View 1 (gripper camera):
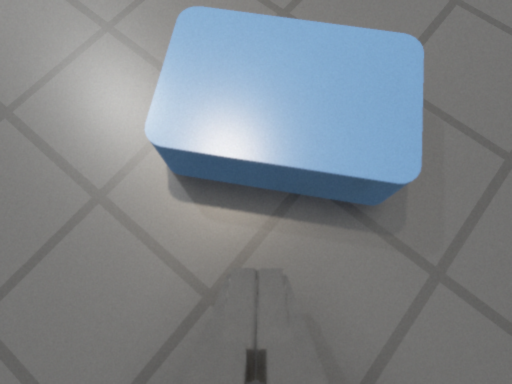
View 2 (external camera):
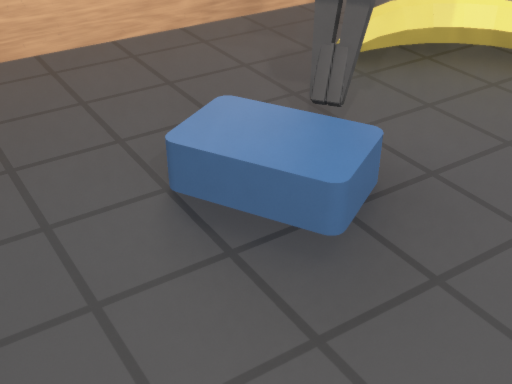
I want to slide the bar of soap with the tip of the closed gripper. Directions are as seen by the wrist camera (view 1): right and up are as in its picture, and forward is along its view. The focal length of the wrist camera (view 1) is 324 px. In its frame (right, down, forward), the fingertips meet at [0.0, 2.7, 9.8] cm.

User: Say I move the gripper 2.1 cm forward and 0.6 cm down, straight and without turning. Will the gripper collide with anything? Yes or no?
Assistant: Yes

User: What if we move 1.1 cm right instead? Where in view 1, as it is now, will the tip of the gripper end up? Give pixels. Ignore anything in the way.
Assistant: [294, 281]

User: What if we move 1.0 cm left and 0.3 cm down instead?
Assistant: [224, 290]

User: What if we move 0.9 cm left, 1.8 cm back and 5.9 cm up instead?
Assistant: [221, 62]

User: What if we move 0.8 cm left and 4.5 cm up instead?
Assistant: [230, 133]
